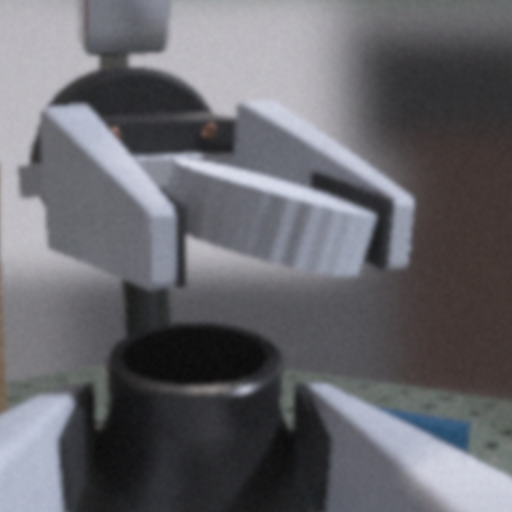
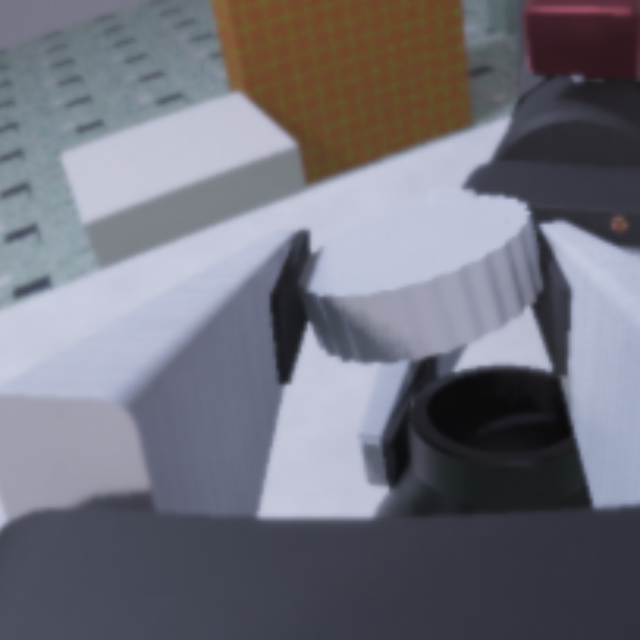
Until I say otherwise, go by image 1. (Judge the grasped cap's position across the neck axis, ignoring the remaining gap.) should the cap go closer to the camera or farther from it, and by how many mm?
closer to the camera, 6.5 mm
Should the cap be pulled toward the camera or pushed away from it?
pulled
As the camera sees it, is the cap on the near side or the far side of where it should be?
the far side
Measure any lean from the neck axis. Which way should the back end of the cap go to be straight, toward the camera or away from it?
Toward the camera, by 5°.
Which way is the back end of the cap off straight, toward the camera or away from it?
Away from the camera, by 5°.
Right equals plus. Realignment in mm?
-14.0 mm
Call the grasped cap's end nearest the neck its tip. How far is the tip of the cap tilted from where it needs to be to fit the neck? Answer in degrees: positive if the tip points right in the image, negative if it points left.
-14°
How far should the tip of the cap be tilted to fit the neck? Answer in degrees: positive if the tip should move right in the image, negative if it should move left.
+14°
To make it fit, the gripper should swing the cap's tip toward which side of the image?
Right
